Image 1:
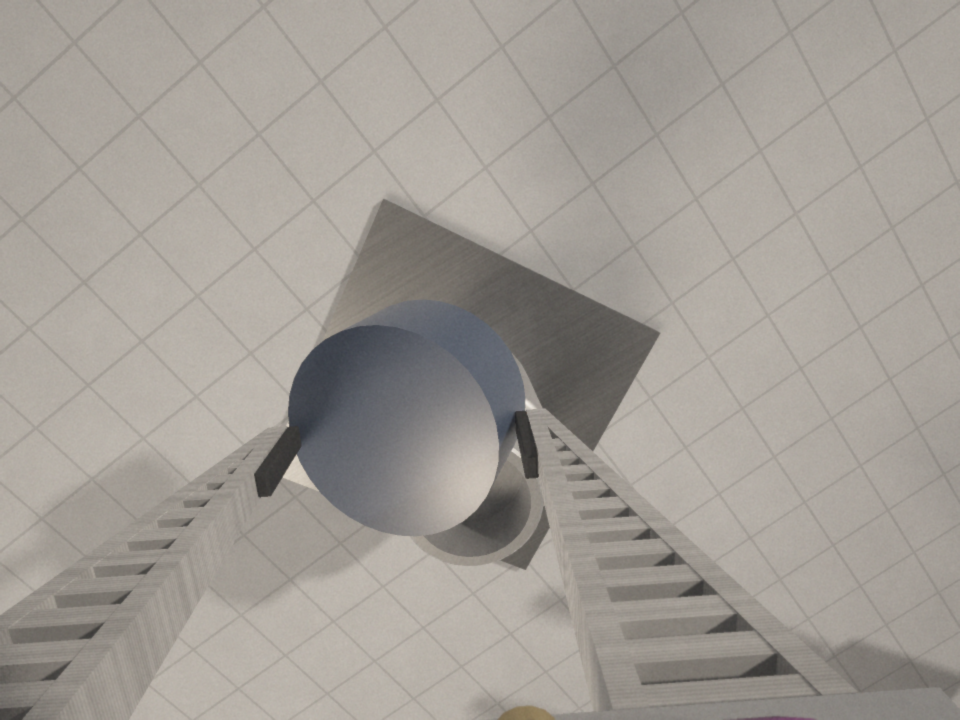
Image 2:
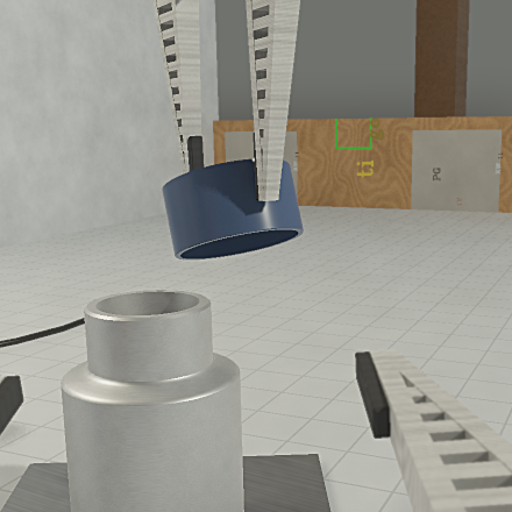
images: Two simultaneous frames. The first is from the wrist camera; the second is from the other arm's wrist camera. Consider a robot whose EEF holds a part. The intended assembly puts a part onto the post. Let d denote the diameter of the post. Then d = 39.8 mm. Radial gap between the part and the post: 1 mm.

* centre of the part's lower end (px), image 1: (430, 394)
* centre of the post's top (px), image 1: (472, 505)
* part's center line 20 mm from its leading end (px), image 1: (396, 428)
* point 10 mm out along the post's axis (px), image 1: (474, 525)
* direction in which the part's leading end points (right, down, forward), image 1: [0.28, -0.30, 0.91]
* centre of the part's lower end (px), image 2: (239, 245)
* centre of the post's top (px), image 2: (148, 302)
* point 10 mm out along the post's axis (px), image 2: (146, 271)
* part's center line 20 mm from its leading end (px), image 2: (228, 189)
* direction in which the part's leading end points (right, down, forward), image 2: [0.20, 0.98, -0.09]
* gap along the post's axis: 14 mm
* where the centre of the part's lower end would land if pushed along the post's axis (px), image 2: (240, 284)
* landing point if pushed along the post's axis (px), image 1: (431, 376)
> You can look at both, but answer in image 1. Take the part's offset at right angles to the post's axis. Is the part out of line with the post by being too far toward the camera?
Yes
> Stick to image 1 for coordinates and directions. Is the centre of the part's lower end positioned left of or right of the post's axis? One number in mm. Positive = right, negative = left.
-9
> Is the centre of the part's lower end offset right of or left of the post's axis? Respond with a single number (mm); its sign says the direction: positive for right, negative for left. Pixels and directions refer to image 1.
-9
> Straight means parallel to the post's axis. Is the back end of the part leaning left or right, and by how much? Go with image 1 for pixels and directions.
Left, 20°
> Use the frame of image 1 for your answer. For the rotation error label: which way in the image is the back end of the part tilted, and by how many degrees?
Left, 20°
